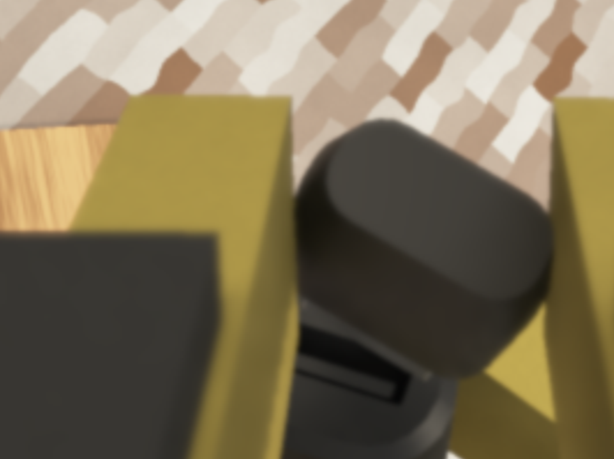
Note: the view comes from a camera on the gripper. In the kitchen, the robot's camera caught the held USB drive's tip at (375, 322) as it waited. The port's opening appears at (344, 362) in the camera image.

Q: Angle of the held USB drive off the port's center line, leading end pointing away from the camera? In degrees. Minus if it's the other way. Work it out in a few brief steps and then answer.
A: Leading end at (375, 322)
30 mm back along its center line: (435, 216)
If it were straight, that would be at (383, 123)
The difference has a component of 84.4 px toward the camera
At about 12.63 px/mm, that's 84.4 / 12.63 = 6.7 mm
Its back end leans asin(6.7 / 30) = 13° that way, so its leading end points away from the camera
Final answer: +13
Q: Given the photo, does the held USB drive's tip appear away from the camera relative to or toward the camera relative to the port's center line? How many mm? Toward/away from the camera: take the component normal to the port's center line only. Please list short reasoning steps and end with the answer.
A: Leading end at (375, 322), port at (344, 362)
Gap along the axis ≈ 9.6 mm
Pushed straight in, it lands at (374, 371)
Its miss has a component of 8.6 px toward the camera
Scale that way ≈ 10.37 px/mm
Offset = 8.6 / 10.37 = 0.8 mm
Final answer: 0.8 mm toward
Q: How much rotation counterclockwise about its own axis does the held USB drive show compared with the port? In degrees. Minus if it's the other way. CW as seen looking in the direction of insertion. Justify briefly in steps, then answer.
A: Across its leading end, its midline runs from (314, 286) to (437, 358)
Matched to the port, that would run from (309, 296) to (442, 348)
So it's rolled about 9° clockwise
Final answer: -9
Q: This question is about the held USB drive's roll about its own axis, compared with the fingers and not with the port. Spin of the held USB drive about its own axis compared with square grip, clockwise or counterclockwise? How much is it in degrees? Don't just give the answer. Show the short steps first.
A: Across its leading end, its midline runs from (314, 286) to (437, 358)
Square in the fingers, that would run from (304, 319) to (446, 325)
So it's rolled about 29° clockwise
Final answer: 29° clockwise
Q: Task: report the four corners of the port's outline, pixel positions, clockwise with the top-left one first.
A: (289, 319), (418, 359), (401, 406), (270, 365)
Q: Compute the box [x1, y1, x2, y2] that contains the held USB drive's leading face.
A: [300, 264, 450, 381]
